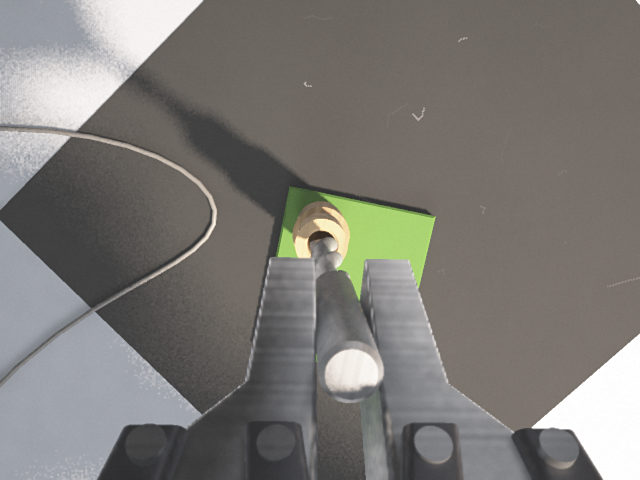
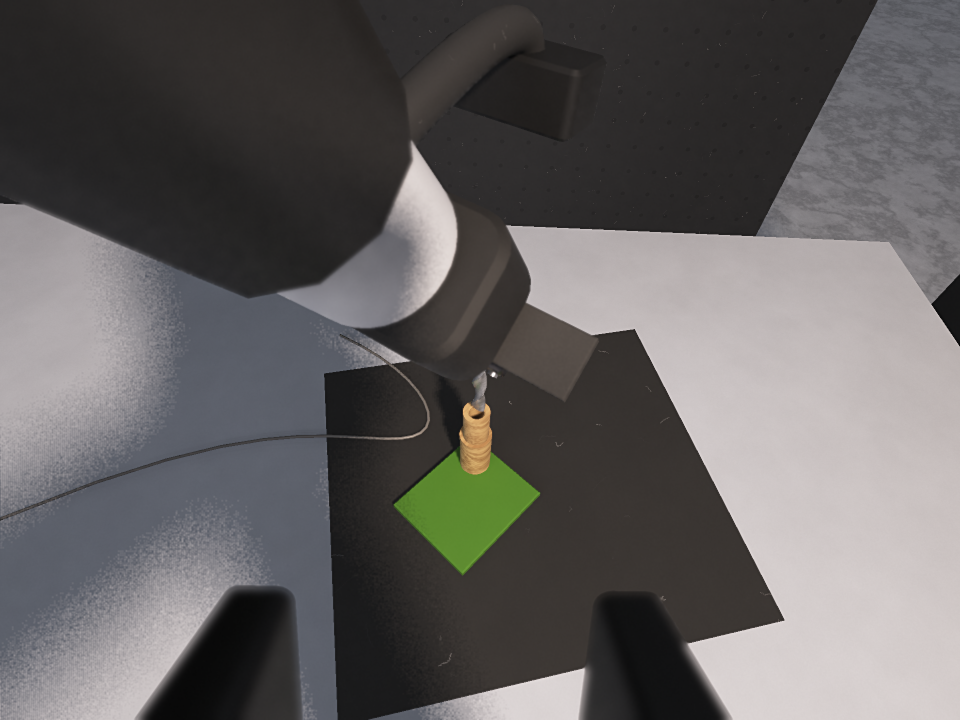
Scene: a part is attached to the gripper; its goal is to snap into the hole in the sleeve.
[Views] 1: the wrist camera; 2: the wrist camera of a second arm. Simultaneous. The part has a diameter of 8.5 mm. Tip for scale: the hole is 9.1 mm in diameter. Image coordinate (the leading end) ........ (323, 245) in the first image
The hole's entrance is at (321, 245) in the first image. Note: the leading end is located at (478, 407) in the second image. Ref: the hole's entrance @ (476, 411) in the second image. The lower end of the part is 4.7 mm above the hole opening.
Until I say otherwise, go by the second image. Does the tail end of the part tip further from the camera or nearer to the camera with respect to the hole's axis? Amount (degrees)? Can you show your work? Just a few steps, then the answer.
If it were straight, the part would be seen about 34° from end-on
It's seen about 32° from end-on
Its tail end leans 34 - 32 = 2° nearer to the camera, so its leading end points further from the camera
Answer: 2° nearer
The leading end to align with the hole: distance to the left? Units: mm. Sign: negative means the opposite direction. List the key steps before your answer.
Leading end at (478, 407), hole at (476, 411)
Gap along the axis ≈ 4.7 mm
Pushed straight in, it lands at (477, 411)
Its miss has a component of 1.2 px to the right
Scale that way ≈ 1.69 px/mm
Offset = 1.2 / 1.69 = 0.7 mm
Answer: 0.7
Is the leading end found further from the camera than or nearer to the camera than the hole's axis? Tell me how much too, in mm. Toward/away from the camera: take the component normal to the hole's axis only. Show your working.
Leading end at (478, 407), hole at (476, 411)
Gap along the axis ≈ 4.7 mm
Pushed straight in, it lands at (477, 411)
Its miss has a component of 0.1 px further from the camera
Scale that way ≈ 1.41 px/mm
Offset = 0.1 / 1.41 = 0.1 mm
Answer: 0.1 mm further
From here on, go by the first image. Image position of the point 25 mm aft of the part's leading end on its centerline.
(327, 262)
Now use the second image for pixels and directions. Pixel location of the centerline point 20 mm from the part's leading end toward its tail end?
(479, 388)
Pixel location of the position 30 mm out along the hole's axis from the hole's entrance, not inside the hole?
(477, 381)
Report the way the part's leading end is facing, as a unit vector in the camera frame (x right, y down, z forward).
[-0.03, 0.59, 0.81]
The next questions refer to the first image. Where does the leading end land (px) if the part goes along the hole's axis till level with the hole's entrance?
(323, 243)
